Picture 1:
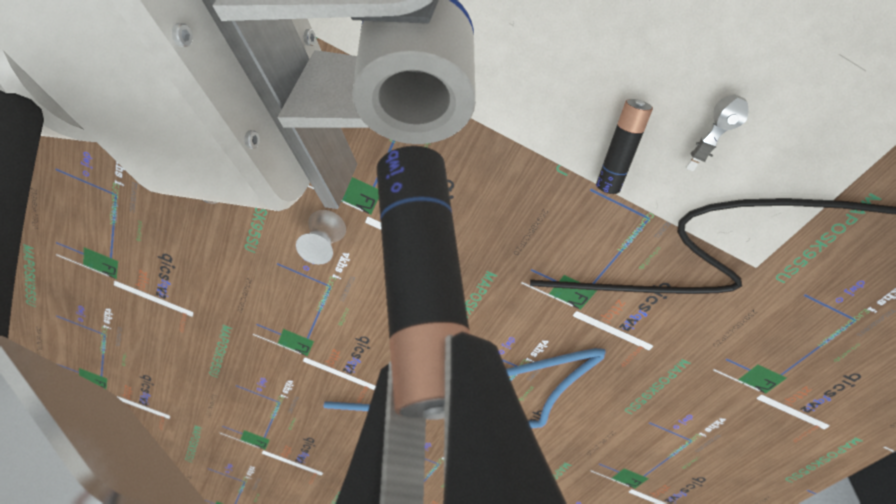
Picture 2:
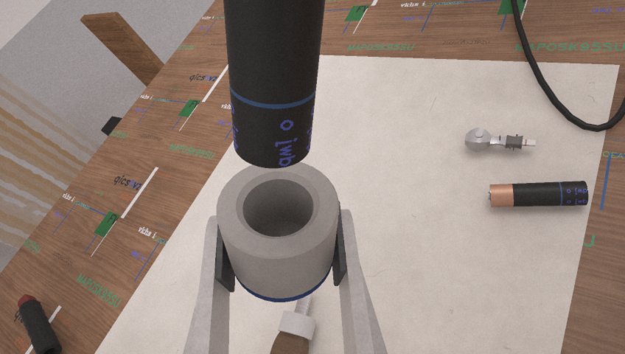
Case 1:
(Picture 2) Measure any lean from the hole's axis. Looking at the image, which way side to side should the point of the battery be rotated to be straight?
Right
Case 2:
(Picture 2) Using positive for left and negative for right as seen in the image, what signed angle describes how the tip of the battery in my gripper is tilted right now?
5°
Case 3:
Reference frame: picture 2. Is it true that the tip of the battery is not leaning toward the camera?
No
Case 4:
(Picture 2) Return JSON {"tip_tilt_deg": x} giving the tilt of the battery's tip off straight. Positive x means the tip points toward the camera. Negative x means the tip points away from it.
{"tip_tilt_deg": 6}
